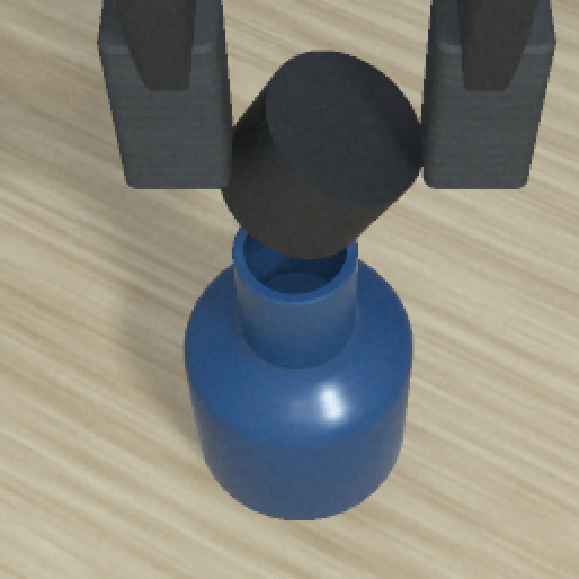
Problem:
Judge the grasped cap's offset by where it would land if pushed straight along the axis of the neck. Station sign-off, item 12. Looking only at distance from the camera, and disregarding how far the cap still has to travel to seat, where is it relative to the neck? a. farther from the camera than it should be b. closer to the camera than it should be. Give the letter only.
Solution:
a

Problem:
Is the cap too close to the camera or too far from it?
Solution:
Too far

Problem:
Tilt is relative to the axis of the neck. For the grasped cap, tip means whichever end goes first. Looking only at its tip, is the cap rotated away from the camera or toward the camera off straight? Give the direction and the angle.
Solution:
Away from the camera, 5°

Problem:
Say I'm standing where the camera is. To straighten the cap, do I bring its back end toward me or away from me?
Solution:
Away

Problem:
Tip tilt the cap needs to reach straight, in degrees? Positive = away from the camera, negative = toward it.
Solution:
-5°

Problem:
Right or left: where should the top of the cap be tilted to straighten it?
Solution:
left
